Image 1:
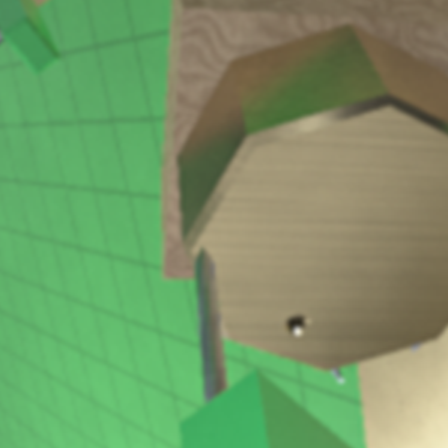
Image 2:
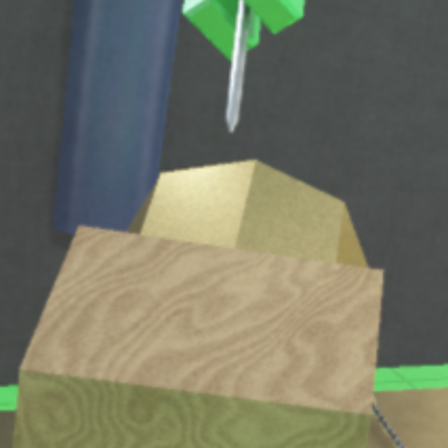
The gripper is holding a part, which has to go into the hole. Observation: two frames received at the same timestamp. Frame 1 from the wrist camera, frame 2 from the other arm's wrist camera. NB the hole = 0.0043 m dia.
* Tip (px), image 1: (202, 247)
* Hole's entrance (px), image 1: (296, 324)
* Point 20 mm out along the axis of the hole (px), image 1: (310, 394)
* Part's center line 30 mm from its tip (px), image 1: (212, 355)
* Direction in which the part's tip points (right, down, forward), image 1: [0.00, -0.48, 0.88]
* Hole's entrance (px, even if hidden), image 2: (317, 232)
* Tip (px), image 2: (230, 132)
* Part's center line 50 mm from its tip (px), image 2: (243, 25)
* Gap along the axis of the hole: 11 mm
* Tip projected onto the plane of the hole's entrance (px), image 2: (223, 158)
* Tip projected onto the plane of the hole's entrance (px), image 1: (199, 213)

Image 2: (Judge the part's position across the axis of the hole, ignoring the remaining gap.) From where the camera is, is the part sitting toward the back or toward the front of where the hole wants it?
front

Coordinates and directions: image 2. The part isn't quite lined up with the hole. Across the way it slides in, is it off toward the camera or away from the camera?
toward

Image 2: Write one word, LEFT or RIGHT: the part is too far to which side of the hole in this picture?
LEFT

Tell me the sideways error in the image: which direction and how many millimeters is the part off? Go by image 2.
Left, 29 mm

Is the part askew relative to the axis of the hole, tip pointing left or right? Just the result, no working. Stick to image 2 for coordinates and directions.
Right

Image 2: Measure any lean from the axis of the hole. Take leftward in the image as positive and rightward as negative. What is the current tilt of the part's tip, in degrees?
-6°

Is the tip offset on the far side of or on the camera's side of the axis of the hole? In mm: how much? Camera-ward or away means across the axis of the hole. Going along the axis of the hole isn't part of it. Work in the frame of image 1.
Camera's side, 32 mm

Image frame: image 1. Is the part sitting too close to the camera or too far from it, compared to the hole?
Too close
